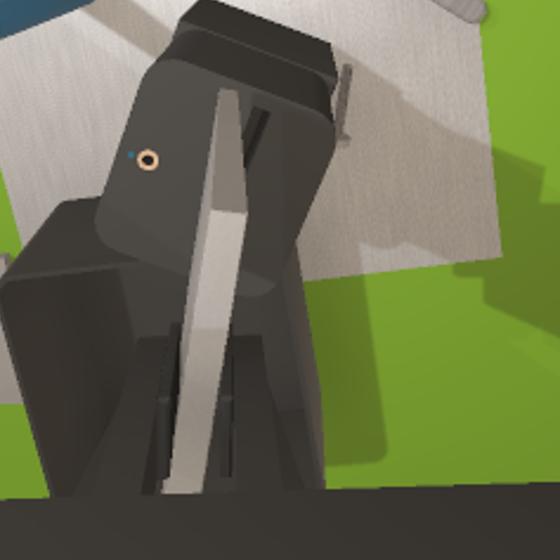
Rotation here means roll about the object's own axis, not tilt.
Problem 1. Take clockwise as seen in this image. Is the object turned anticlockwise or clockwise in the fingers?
Clockwise

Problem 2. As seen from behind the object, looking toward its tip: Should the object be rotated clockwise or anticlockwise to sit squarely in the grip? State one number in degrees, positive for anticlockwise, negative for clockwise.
8

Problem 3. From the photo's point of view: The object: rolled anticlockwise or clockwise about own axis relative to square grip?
Clockwise
